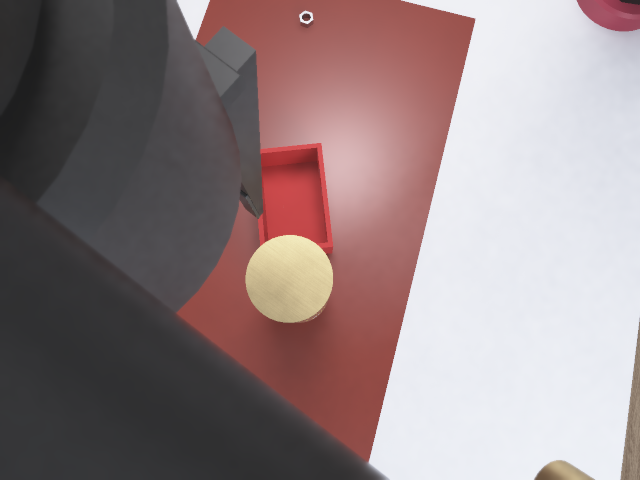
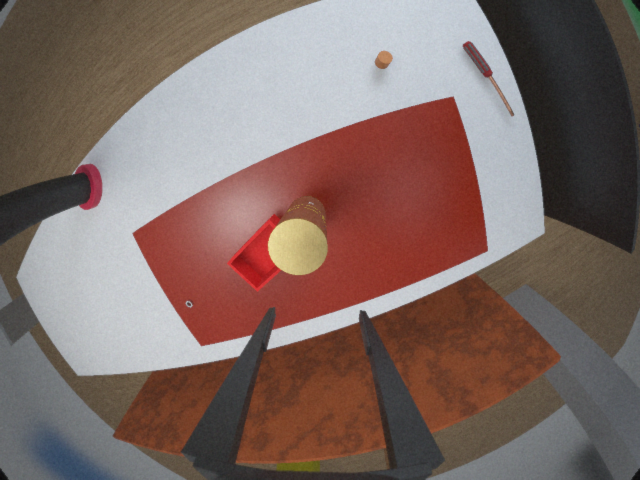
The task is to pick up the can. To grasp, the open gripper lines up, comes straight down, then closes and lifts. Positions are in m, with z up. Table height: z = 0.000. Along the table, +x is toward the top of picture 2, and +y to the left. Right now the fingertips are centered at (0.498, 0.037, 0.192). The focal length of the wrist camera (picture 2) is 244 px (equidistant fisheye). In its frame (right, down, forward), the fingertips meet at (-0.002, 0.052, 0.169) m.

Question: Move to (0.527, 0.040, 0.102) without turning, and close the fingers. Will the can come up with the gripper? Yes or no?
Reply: No

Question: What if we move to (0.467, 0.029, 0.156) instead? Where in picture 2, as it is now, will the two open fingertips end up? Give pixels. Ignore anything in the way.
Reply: (293, 316) and (359, 317)

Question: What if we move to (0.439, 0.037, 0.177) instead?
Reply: (284, 353) and (351, 355)

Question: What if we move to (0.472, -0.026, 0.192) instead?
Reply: (360, 338) and (430, 335)

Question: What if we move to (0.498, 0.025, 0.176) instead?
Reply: (293, 300) and (371, 301)

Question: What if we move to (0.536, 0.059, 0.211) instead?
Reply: (229, 275) and (329, 279)

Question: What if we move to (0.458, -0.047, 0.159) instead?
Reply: (376, 324) and (434, 321)

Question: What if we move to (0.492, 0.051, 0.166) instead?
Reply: (265, 298) and (337, 301)

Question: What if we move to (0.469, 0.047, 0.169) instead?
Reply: (271, 322) and (341, 325)
